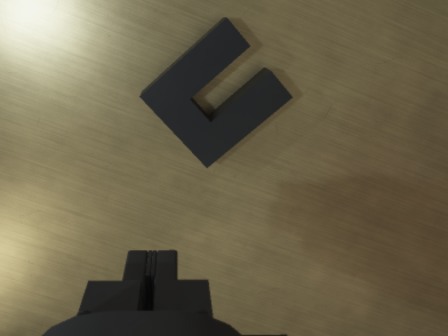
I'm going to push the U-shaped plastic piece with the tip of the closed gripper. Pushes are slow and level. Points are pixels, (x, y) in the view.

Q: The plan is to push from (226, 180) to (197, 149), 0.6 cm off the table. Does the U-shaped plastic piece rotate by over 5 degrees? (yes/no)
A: yes
